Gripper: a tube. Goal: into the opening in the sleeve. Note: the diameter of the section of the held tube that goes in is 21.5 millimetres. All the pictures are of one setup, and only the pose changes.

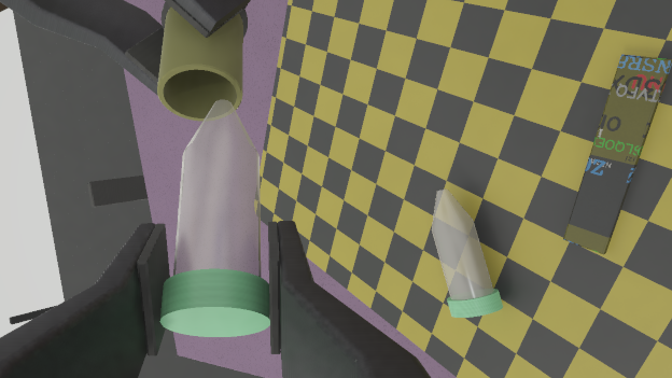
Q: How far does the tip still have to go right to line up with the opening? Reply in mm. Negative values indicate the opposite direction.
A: -7.0
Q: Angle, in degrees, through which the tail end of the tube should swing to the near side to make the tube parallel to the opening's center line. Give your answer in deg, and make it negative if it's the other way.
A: 0
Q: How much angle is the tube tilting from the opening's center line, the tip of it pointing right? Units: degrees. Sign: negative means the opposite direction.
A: 0
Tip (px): (223, 105)
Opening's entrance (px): (200, 95)

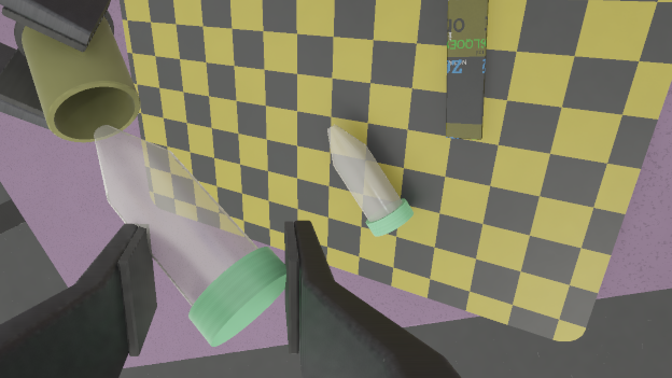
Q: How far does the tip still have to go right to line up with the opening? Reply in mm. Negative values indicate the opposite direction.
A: -0.1
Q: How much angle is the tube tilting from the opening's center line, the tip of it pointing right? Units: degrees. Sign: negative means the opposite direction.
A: -17
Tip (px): (102, 132)
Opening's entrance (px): (95, 114)

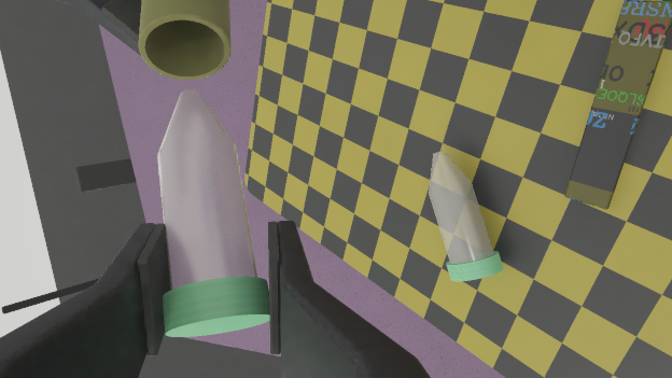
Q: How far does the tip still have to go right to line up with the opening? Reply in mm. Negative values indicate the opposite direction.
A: -1.4
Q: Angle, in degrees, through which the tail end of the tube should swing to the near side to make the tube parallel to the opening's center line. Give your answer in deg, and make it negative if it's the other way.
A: 5
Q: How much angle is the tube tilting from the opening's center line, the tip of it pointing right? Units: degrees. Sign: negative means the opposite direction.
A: -7
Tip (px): (189, 94)
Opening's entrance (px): (185, 50)

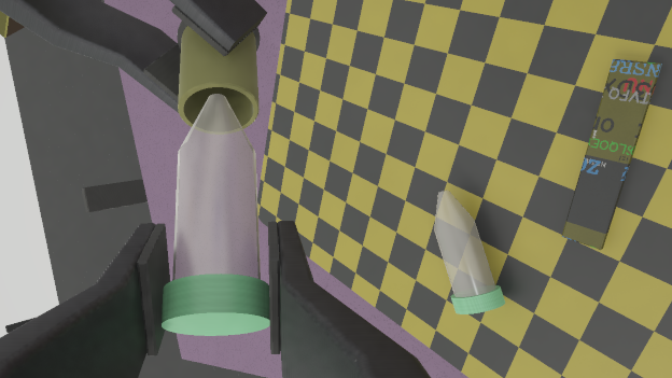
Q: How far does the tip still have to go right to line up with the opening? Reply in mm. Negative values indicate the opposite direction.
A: 0.5
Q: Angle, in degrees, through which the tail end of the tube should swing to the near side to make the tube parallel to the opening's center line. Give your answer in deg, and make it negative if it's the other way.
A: 4
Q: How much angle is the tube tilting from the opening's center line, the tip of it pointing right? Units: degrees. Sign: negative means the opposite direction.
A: 0
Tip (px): (217, 99)
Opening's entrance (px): (218, 110)

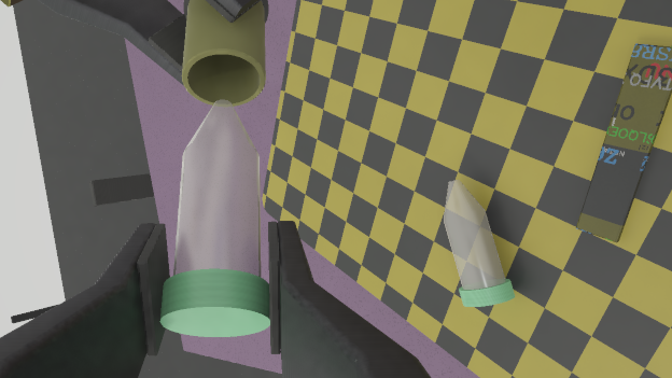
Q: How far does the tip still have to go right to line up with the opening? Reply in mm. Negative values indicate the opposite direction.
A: 0.0
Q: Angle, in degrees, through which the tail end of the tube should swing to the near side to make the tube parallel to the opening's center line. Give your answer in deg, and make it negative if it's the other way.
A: 0
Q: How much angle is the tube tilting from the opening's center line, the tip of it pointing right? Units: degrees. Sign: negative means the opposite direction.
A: 0
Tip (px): (223, 105)
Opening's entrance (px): (223, 80)

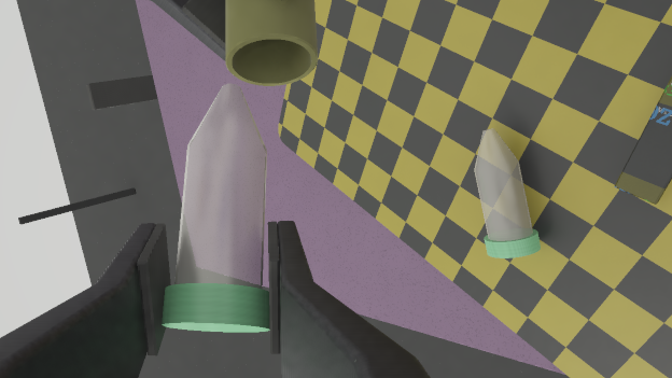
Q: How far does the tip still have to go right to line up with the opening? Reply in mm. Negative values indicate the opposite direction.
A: 11.4
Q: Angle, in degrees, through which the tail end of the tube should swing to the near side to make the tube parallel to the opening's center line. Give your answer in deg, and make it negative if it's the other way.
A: -1
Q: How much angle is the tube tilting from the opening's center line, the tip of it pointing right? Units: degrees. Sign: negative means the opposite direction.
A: 3
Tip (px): (231, 88)
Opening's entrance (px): (271, 63)

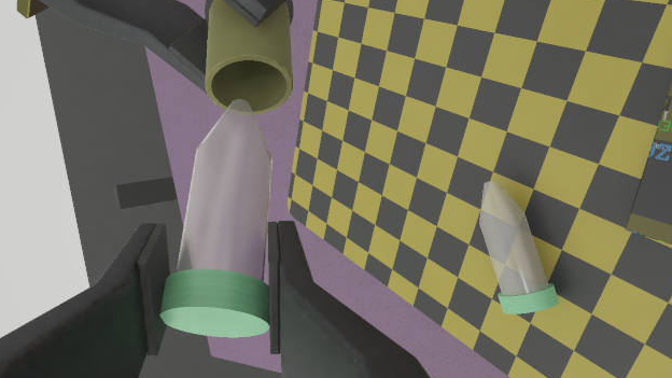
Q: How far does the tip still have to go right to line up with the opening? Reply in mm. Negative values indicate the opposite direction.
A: 2.6
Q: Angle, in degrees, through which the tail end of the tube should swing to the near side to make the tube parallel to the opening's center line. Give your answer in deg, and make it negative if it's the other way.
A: 1
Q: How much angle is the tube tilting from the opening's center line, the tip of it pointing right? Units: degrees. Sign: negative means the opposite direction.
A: 5
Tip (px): (240, 105)
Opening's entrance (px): (249, 87)

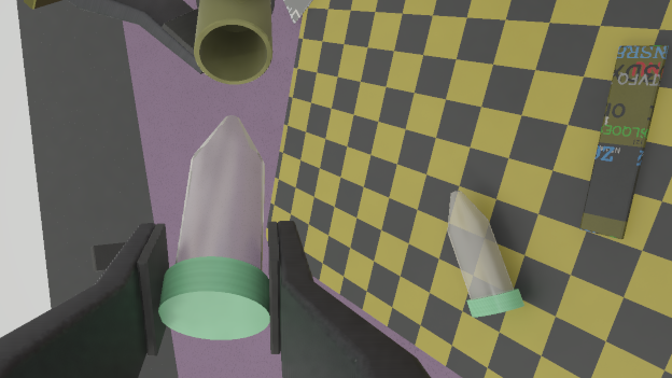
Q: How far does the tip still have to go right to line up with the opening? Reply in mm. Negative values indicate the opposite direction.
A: -0.5
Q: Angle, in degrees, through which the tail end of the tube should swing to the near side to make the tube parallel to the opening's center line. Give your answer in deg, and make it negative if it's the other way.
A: 0
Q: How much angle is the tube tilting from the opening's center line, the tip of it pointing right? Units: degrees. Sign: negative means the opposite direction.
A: 2
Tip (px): (232, 121)
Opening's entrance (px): (233, 54)
